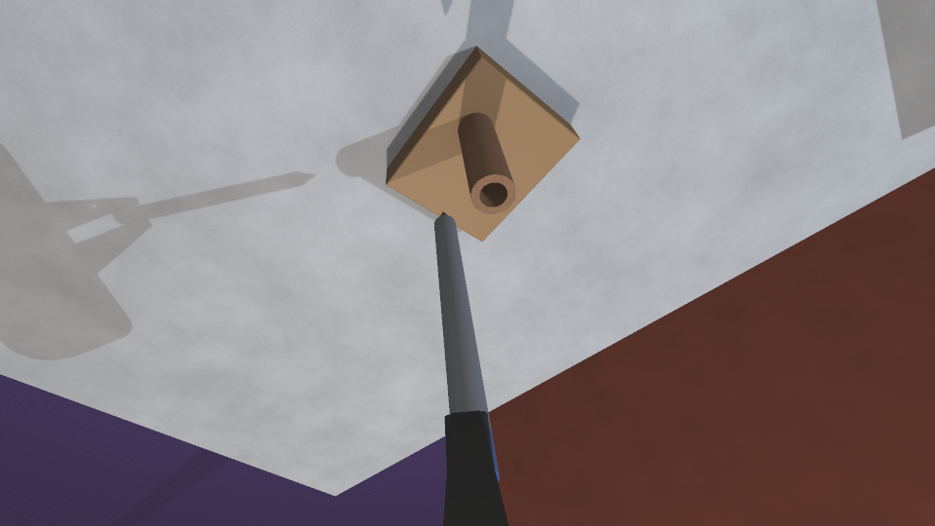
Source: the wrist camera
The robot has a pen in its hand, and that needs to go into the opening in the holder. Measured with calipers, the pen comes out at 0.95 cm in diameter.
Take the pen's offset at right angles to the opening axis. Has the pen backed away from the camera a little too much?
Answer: Yes
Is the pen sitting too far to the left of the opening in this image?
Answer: Yes
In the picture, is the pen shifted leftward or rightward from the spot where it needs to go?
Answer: It's shifted leftward.
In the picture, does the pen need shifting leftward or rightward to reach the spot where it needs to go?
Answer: It needs shifting rightward.
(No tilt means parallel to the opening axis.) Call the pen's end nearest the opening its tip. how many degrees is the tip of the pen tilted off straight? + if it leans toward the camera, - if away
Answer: -8°
